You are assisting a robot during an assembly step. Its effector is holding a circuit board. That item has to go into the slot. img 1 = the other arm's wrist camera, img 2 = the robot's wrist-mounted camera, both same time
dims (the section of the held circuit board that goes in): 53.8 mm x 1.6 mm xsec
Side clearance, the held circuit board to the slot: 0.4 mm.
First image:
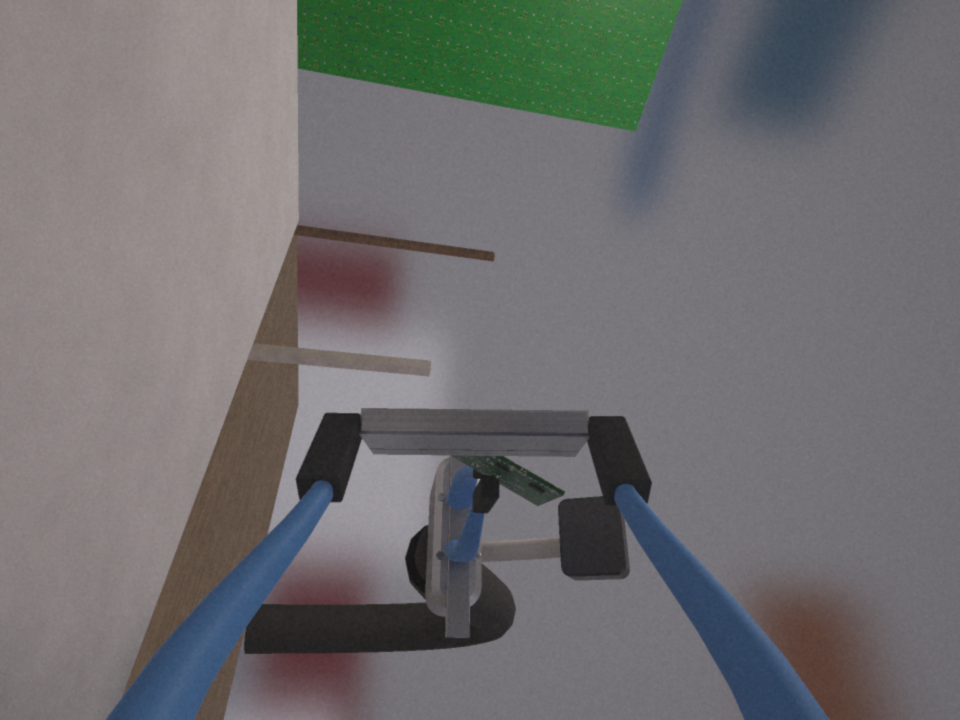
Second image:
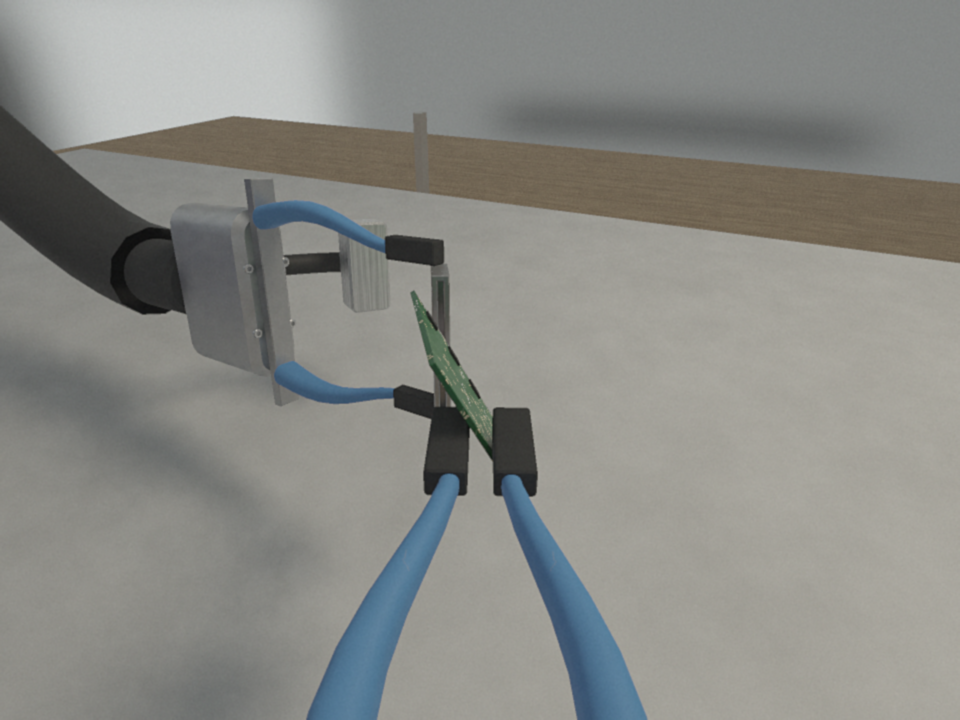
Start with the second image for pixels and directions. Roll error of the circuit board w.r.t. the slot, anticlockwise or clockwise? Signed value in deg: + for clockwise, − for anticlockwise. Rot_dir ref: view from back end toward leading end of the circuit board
-29

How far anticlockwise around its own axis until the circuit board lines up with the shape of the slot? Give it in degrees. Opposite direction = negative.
-29

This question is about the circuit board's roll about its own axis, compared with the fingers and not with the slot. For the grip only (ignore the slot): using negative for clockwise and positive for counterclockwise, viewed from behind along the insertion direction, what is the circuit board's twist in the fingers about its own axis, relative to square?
29°

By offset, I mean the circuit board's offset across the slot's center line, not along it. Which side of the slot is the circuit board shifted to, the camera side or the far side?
The camera side, 6 mm.

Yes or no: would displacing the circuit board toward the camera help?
No

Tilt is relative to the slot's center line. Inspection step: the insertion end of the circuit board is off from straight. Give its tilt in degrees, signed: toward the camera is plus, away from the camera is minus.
2°

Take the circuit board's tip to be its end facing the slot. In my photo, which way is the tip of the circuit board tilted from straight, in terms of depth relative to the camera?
Toward the camera

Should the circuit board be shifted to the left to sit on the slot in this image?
Yes

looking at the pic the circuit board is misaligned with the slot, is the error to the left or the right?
to the right
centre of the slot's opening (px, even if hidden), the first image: [474, 444]
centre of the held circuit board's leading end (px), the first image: [493, 452]
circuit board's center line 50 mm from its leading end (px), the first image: [486, 470]
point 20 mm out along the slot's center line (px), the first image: [474, 459]
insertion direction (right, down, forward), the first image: [0.01, -0.39, -0.92]
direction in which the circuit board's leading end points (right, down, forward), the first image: [0.04, -0.30, -0.95]
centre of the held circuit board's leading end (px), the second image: [452, 355]
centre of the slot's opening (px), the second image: [441, 350]
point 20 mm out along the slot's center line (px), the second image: [443, 369]
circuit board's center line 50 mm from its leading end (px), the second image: [478, 423]
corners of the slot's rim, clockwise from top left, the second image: [437, 281], [443, 281], [446, 413], [440, 413]
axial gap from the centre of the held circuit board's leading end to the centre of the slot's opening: 23 mm
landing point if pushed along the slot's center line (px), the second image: [449, 334]
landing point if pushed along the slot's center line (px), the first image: [496, 434]
